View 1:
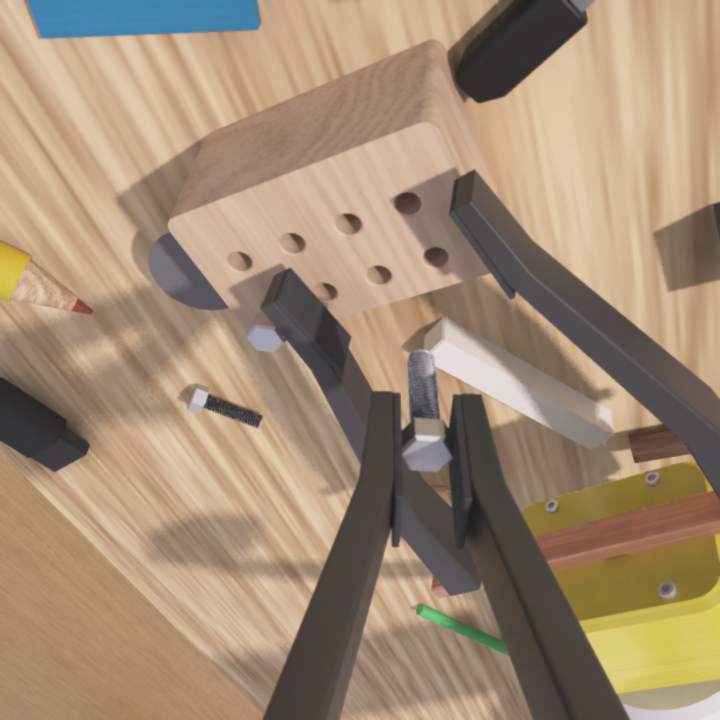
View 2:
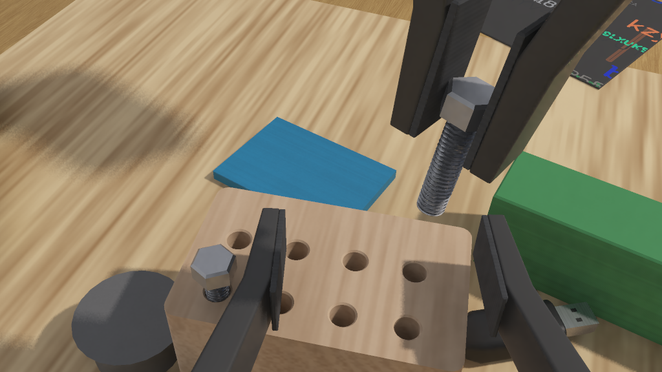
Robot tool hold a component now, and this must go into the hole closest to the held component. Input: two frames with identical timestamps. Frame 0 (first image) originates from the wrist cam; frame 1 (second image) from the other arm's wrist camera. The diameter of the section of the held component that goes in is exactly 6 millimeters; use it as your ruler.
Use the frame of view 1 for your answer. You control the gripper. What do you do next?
Tilt the component's rear end 4.9 degrees left and 6.4 degrees to the far side, pivoting on its leading end. Move the component 1.8 mm right and 2.9 mm to the far side. Then slide it straight in.
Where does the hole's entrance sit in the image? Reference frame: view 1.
(435, 258)
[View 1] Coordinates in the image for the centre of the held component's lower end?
(421, 359)
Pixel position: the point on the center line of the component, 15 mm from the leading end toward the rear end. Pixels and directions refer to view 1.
(424, 407)
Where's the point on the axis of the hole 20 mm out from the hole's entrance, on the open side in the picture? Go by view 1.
(432, 313)
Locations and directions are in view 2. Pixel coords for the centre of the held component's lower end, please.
(430, 206)
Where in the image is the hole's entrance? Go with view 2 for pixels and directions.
(407, 327)
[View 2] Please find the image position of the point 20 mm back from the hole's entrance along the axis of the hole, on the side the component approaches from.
(418, 275)
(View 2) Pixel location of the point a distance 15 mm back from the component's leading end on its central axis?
(452, 149)
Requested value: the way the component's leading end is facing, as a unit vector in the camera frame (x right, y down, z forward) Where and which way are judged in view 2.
[-0.17, 0.73, 0.66]
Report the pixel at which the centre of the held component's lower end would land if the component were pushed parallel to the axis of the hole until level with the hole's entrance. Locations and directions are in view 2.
(407, 315)
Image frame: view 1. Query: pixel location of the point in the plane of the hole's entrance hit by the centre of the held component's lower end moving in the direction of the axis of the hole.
(429, 248)
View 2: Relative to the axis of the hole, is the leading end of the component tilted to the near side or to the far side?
Near side
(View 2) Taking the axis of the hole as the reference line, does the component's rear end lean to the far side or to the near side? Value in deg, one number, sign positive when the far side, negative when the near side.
4.1
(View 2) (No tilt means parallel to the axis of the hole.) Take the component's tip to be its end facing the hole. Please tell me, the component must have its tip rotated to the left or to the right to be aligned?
To the right.
